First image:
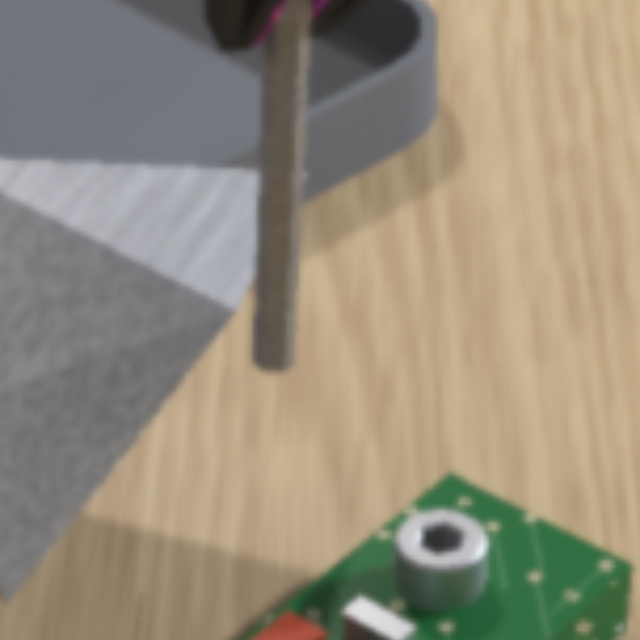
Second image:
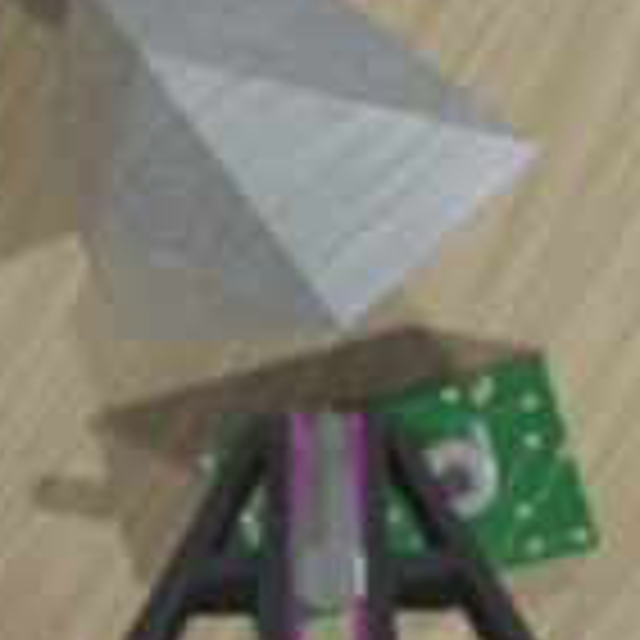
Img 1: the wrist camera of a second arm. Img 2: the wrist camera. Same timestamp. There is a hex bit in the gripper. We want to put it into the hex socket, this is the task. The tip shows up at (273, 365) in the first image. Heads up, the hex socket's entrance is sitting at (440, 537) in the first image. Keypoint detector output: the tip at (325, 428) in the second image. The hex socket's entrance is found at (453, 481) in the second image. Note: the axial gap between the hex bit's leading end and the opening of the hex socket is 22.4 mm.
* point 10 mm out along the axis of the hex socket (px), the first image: (441, 468)
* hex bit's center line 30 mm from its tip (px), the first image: (284, 91)
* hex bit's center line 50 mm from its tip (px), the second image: (326, 502)
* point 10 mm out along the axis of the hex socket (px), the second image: (449, 503)
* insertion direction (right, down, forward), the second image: [0.13, -0.03, 0.99]
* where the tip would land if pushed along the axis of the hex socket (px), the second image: (352, 390)
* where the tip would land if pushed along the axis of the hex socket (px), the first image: (281, 525)

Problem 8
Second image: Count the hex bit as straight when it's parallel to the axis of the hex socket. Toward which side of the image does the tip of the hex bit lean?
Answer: Left

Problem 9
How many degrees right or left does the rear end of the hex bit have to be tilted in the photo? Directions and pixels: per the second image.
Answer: 9° left.

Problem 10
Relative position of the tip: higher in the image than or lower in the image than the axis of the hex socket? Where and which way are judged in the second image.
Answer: higher

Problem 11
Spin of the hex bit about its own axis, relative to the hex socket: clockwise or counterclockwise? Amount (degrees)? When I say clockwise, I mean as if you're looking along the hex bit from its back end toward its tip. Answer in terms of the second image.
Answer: Hard to tell from this view: probably between 24° clockwise and 7° counterclockwise. I'd look again from closer, or from another side.

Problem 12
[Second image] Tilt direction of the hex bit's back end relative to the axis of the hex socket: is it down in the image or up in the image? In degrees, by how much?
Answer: up, 7°

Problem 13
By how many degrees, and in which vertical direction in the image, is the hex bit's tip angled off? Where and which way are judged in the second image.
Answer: 7° down

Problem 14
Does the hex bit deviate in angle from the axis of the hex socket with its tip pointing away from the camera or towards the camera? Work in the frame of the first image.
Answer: towards

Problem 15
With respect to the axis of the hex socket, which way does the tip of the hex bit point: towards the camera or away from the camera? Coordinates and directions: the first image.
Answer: towards
